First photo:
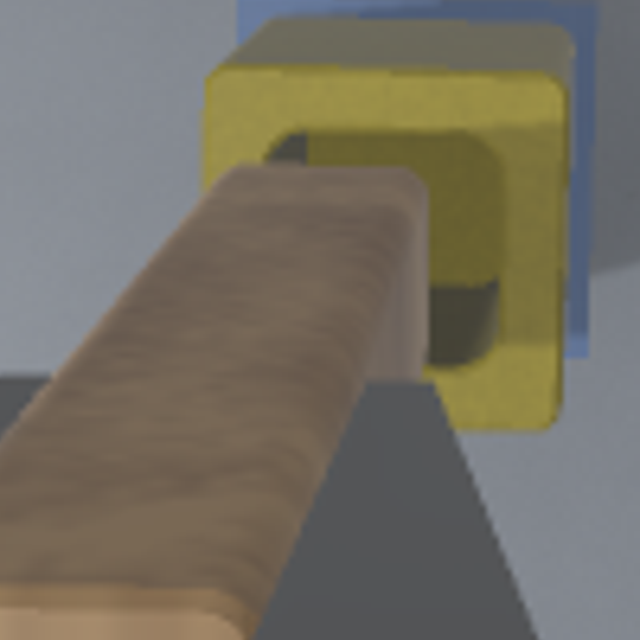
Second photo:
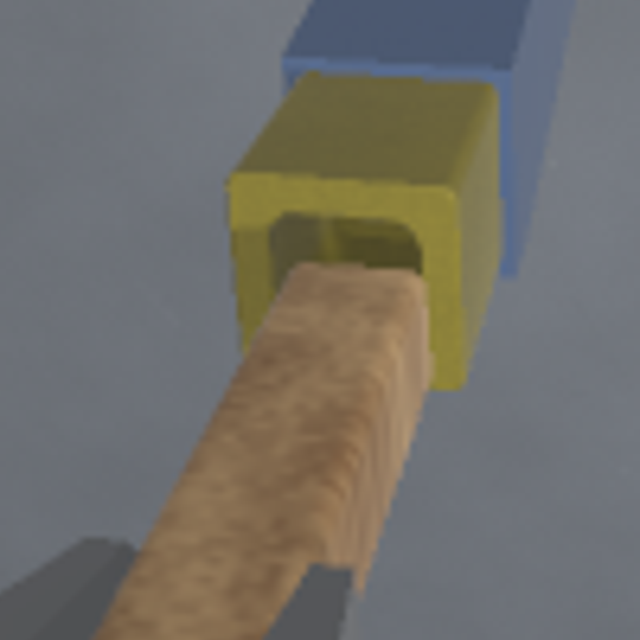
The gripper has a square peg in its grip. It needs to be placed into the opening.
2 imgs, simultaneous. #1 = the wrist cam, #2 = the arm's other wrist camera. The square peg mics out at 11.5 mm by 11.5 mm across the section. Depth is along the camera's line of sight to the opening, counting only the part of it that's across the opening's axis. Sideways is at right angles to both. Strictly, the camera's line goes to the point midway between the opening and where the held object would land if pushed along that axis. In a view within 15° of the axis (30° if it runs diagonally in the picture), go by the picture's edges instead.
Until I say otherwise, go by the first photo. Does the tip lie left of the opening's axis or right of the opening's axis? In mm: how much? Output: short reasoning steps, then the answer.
Tip at [320, 270], opening at [382, 249]
Gap along the axis ≈ 6.2 mm
Pushed straight in, it lands at [331, 248]
Its miss has a component of 50.8 px left
Scale that way ≈ 18.07 px/mm
Offset = 50.8 / 18.07 = 2.8 mm
Answer: Left, 2.8 mm
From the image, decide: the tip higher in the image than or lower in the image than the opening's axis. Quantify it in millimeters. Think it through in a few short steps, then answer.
Tip at [320, 270], opening at [382, 249]
Gap along the axis ≈ 6.2 mm
Pushed straight in, it lands at [331, 248]
Its miss has a component of 1.5 px up in the image
Scale that way ≈ 17.87 px/mm
Offset = 1.5 / 17.87 = 0.1 mm
Answer: Higher, 0.1 mm
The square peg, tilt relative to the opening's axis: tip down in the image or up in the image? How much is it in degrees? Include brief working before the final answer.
Tip at [320, 270]
50 mm back along its center line: [180, 547]
If it were straight, that would be at [180, 547]
The difference has a component of 0.0 px up in the image
At about 27.71 px/mm, that's 0.0 / 27.71 = 0.0 mm
Its rear end leans asin(0.0 / 50) = 0° that way
Answer: 0°
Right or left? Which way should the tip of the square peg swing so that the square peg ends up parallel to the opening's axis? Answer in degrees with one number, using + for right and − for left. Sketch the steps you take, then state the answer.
Tip at [320, 270]
50 mm back along its center line: [180, 547]
If it were straight, that would be at [180, 547]
The difference has a component of 0.0 px right
At about 28.23 px/mm, that's 0.0 / 28.23 = 0.0 mm
Its rear end leans asin(0.0 / 50) = 0° that way
Answer: 0
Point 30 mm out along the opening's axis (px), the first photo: [330, 376]
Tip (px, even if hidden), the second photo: [361, 324]
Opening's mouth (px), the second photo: [344, 286]
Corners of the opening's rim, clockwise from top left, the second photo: [265, 213], [415, 225], [423, 357], [277, 344]
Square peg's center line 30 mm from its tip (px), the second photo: [270, 538]
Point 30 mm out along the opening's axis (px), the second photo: [253, 482]
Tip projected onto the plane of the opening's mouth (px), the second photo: [376, 289]
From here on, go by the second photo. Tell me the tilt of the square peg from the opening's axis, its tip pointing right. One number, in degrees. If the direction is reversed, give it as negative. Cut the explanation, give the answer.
0
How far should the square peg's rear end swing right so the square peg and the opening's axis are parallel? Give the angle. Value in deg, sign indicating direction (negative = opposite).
0
